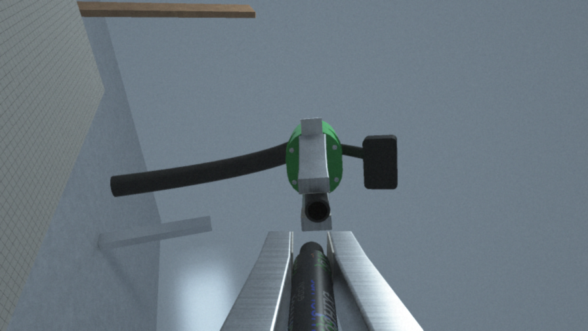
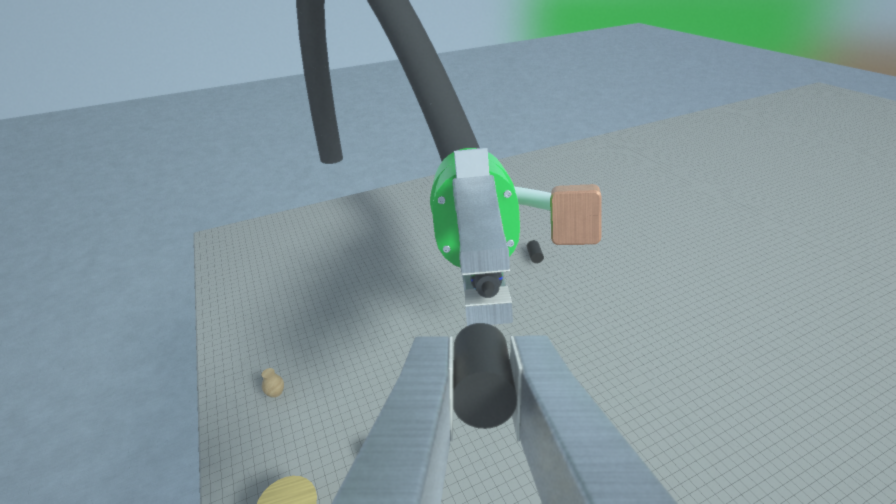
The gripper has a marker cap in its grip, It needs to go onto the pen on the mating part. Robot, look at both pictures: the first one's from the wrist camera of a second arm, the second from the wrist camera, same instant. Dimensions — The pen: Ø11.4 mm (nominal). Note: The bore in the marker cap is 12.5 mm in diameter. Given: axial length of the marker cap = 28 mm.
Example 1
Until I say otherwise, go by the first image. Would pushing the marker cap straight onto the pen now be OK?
Not yet. Move the marker cap 4 mm to the left and 6 mm toward the viewer. Then guide it straight on.
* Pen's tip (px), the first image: (311, 244)
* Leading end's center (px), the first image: (317, 210)
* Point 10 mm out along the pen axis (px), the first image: (311, 234)
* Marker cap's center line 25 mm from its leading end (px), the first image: (316, 198)
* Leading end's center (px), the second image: (480, 346)
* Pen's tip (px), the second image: (489, 292)
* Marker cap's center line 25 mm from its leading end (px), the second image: (483, 393)
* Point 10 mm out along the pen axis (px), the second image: (490, 301)
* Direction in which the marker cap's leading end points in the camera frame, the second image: [0.03, -0.29, 0.96]
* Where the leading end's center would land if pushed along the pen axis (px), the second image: (474, 284)
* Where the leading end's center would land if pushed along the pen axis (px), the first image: (320, 256)
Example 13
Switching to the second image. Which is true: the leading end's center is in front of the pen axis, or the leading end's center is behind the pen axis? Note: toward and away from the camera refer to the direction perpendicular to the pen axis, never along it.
In front
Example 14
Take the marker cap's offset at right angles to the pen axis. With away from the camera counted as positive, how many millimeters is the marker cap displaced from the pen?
-5 mm
